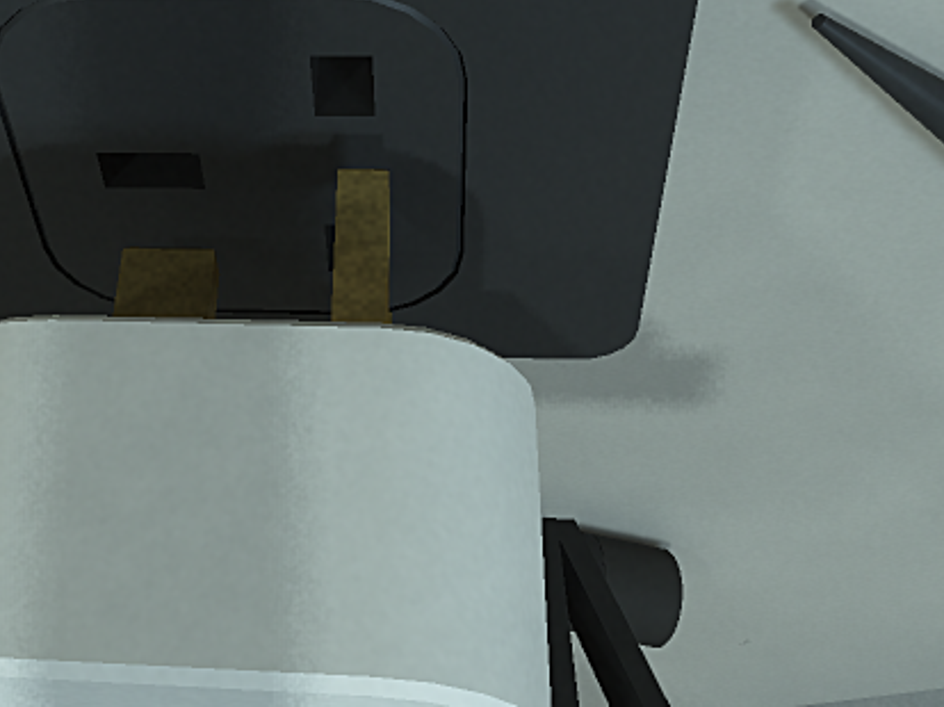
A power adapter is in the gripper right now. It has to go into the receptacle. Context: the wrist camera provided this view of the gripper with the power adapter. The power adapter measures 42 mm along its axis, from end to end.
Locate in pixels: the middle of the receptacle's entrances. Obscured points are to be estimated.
(237, 171)
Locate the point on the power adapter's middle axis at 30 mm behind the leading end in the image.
(229, 608)
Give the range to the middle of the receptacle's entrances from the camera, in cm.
12.8 cm
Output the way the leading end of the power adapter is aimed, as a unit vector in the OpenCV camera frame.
[0.08, -0.76, 0.64]
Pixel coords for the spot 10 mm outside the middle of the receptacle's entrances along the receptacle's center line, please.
(227, 269)
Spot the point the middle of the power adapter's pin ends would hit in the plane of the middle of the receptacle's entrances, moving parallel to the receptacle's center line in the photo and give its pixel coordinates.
(261, 217)
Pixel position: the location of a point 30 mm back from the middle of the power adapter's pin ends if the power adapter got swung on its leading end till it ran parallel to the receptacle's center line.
(226, 599)
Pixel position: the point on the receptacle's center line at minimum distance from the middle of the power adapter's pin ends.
(233, 213)
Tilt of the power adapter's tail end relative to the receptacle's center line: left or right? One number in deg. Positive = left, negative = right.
-1
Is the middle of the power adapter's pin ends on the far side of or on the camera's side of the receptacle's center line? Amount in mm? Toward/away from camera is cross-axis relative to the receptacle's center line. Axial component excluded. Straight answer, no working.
far side, 6.2 mm
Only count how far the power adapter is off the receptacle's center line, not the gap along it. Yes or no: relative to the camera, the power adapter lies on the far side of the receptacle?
Yes
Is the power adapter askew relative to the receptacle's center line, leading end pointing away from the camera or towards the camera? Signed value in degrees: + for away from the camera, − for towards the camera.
-3
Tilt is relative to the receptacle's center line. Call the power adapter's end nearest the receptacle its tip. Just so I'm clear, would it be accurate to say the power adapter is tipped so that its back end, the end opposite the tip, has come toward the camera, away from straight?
No
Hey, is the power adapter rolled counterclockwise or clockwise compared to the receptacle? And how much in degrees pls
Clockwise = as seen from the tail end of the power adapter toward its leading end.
0 degrees
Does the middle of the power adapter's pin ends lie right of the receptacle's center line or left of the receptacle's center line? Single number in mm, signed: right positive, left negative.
+2.5
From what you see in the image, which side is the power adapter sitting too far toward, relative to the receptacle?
The right
